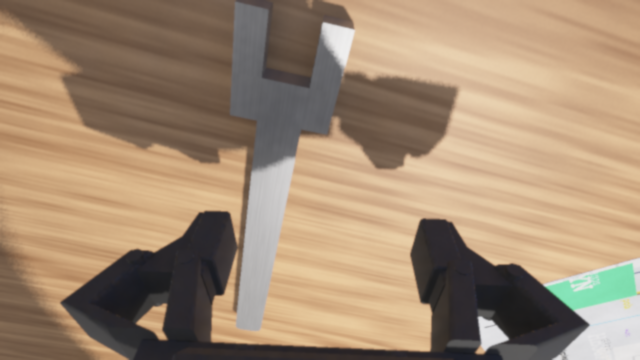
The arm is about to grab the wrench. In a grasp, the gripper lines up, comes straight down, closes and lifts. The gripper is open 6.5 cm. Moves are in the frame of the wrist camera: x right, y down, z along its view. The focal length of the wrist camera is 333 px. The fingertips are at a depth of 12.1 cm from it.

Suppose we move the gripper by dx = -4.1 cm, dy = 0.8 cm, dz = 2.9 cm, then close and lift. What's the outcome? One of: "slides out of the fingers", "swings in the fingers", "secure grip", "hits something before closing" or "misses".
misses

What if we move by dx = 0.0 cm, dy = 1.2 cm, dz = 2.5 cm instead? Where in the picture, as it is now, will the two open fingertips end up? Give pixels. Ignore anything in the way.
[248, 248] and [397, 254]

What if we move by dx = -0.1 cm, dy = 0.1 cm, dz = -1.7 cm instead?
[218, 241] and [426, 249]

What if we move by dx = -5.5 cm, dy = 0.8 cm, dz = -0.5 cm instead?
[73, 255] and [258, 262]

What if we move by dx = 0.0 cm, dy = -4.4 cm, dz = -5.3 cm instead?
[167, 51] and [489, 60]
